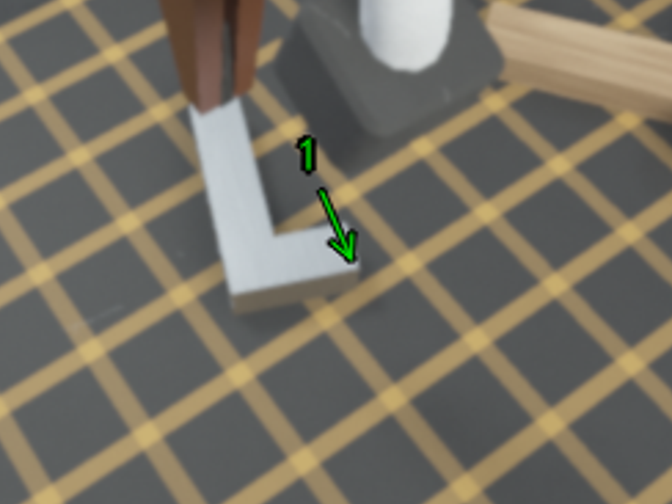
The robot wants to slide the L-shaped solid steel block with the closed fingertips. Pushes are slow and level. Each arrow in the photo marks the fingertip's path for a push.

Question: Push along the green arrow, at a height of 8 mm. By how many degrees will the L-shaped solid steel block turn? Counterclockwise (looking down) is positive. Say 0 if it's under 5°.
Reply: -17
